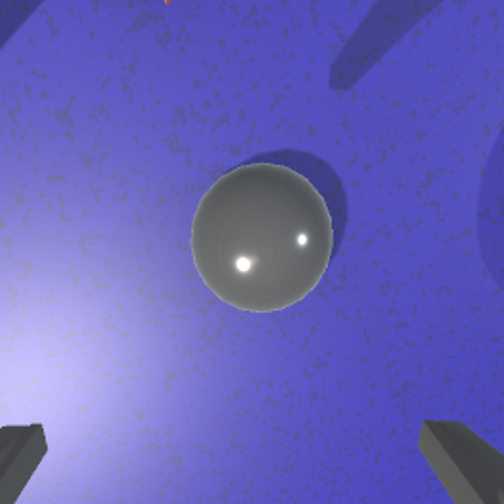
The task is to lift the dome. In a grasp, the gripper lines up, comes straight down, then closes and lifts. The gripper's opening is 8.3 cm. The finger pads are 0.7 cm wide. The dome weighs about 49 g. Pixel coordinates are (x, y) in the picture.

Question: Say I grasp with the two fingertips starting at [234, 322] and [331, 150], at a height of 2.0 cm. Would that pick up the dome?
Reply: No.
